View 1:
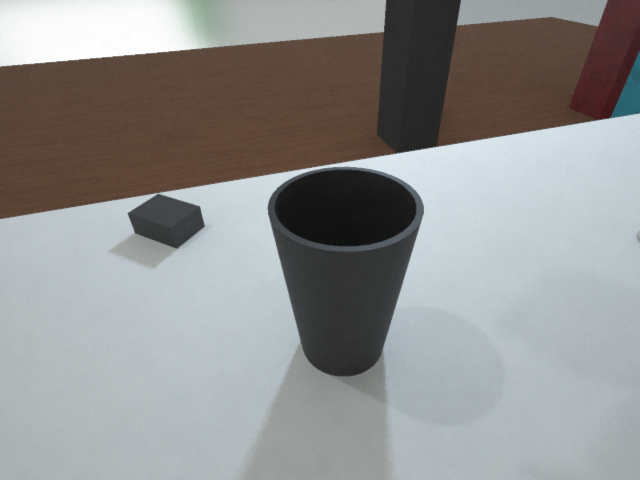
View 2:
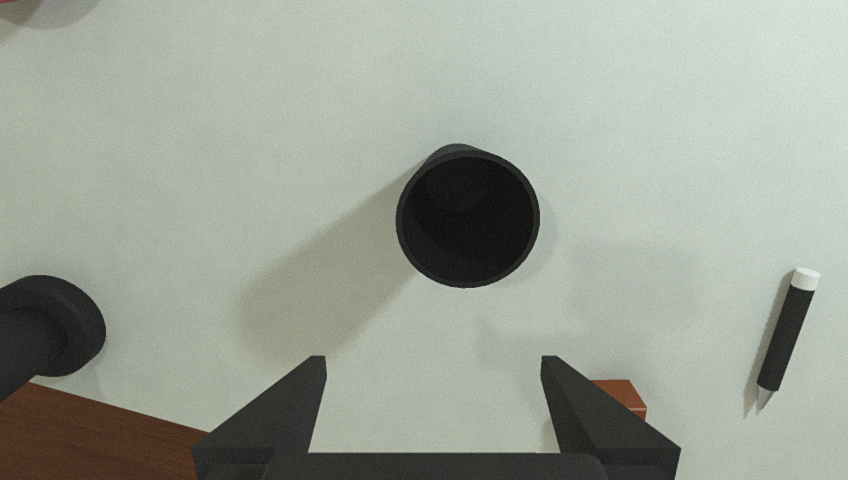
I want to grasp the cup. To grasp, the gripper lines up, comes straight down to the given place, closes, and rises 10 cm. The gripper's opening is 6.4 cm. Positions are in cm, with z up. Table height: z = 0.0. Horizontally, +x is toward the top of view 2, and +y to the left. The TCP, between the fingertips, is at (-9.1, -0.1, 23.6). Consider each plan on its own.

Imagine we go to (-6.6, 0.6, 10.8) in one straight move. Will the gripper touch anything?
No

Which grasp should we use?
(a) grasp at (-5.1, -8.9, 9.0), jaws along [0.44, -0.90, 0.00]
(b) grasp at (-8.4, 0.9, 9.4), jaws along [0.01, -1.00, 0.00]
(b)

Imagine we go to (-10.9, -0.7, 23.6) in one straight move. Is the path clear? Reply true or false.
true

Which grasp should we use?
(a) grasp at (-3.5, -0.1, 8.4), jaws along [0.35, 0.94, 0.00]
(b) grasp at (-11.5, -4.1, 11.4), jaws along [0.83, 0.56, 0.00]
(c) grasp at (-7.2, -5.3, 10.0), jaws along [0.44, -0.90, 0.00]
(c)

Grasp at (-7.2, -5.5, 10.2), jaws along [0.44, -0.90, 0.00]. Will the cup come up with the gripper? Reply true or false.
true

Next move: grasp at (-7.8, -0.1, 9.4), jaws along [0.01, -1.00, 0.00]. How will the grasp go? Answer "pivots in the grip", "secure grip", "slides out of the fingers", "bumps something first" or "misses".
secure grip

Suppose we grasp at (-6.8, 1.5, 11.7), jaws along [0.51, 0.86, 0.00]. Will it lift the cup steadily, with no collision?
No.
